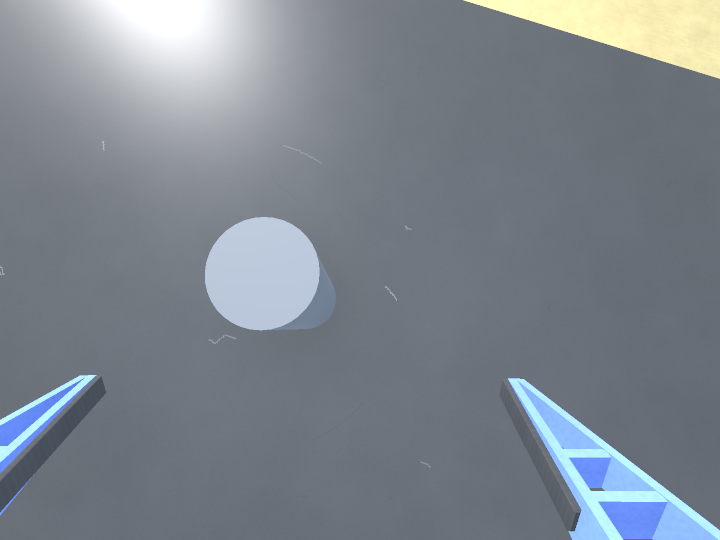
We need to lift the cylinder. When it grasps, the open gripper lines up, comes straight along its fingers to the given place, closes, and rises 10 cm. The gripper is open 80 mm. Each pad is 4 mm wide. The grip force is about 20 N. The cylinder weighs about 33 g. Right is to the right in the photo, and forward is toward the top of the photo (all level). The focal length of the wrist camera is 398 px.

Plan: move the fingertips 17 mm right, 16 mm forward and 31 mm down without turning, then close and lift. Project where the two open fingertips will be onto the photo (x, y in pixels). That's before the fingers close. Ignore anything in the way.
[239, 312] and [518, 314]

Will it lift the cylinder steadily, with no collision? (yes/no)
no
